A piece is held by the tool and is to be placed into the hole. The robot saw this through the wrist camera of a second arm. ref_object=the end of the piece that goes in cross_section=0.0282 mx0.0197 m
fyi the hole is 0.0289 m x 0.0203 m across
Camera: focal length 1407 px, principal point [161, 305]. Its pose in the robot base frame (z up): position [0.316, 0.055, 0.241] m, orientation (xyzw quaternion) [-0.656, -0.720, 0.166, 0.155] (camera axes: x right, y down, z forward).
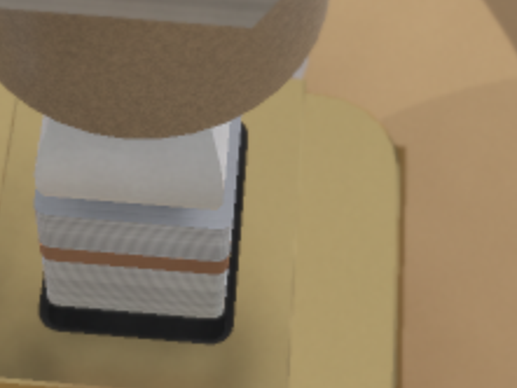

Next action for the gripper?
It's lined up and straight, so slide it straight in.
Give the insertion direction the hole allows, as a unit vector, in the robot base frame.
[0.00, 0.00, -1.00]
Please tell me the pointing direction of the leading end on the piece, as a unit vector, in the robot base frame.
[0.00, 0.00, -1.00]
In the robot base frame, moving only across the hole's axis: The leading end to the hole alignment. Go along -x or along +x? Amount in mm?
0 mm
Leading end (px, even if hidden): [146, 208]
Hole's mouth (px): [146, 219]
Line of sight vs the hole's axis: 30°
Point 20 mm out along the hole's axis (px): [146, 125]
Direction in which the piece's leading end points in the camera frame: [-0.01, 0.44, 0.90]
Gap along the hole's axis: 3 mm
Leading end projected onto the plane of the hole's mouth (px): [146, 219]
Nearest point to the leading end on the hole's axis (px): [146, 208]
